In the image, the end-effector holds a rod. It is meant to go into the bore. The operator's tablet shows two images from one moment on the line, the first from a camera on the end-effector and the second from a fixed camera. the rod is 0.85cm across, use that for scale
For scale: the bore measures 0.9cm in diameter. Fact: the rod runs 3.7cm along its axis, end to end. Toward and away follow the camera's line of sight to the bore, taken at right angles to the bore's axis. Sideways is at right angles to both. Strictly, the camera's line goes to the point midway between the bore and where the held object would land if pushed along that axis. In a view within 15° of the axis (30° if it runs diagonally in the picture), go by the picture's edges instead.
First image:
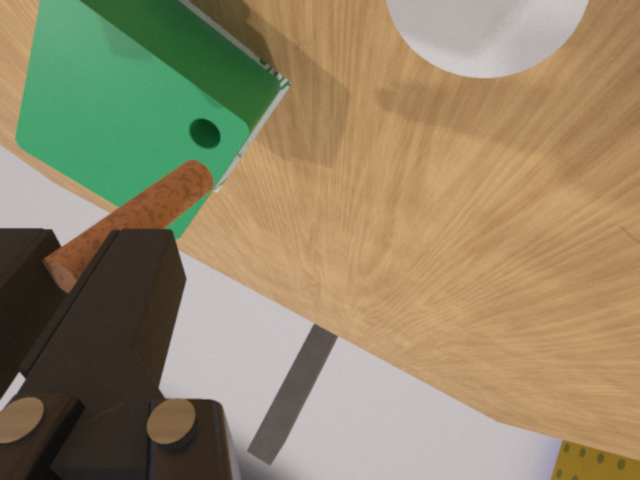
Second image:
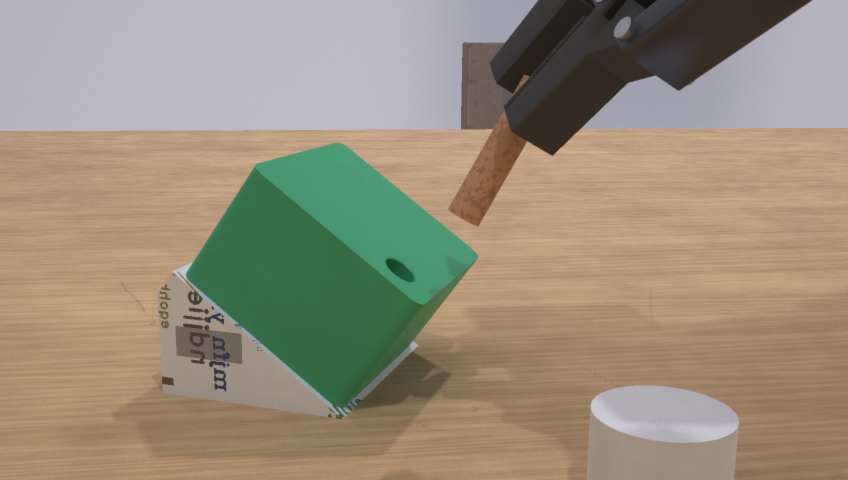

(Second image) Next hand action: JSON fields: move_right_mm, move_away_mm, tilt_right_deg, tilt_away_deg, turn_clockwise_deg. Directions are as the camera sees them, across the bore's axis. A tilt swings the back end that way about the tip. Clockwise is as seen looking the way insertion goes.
{"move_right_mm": -4.6, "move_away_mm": 6.7, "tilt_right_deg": 7, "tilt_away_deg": -13, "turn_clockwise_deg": 0}
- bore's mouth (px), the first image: (204, 134)
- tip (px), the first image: (198, 176)
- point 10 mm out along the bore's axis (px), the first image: (190, 150)
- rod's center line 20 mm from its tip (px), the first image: (135, 223)
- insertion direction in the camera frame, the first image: [0.16, -0.63, 0.76]
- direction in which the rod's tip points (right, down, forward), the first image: [0.40, -0.58, 0.70]
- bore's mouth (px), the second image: (400, 269)
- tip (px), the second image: (463, 217)
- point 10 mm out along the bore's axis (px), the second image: (422, 240)
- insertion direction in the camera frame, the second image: [-0.56, 0.75, 0.35]
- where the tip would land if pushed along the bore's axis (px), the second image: (408, 289)
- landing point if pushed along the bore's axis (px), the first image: (231, 134)
